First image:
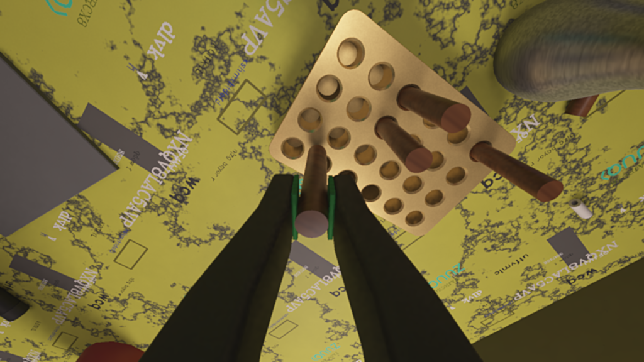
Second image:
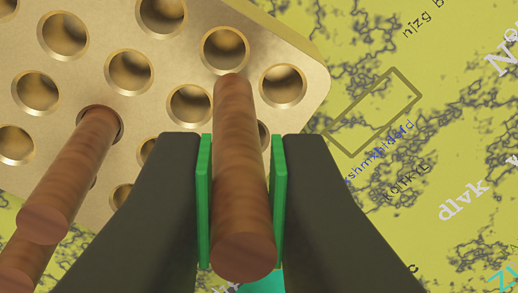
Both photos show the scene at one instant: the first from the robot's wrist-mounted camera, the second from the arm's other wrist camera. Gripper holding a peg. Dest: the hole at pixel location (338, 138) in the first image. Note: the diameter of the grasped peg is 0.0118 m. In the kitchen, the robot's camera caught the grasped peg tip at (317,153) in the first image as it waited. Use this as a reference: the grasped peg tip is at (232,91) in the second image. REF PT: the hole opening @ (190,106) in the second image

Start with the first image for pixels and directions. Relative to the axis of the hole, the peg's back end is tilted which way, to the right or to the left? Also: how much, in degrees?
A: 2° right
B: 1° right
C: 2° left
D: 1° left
C

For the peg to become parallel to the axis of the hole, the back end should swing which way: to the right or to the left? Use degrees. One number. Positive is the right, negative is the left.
2

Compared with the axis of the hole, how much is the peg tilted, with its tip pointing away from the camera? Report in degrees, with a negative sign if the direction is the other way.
2

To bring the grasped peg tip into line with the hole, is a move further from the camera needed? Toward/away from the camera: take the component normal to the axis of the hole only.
No

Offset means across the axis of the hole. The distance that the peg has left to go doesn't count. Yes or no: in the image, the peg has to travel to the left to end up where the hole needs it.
No

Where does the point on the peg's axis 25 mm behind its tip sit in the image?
(315,169)

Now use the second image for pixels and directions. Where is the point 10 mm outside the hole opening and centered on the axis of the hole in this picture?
(187,119)

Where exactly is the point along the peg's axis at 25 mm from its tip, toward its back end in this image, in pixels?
(235,128)

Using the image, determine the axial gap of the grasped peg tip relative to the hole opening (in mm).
6.7

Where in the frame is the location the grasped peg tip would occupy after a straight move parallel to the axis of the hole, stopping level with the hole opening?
(233,83)

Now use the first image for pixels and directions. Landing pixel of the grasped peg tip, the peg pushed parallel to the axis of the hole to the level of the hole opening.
(317,150)

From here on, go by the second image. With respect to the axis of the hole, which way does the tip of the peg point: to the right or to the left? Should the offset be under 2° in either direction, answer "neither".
Left

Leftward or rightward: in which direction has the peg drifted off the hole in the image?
Rightward
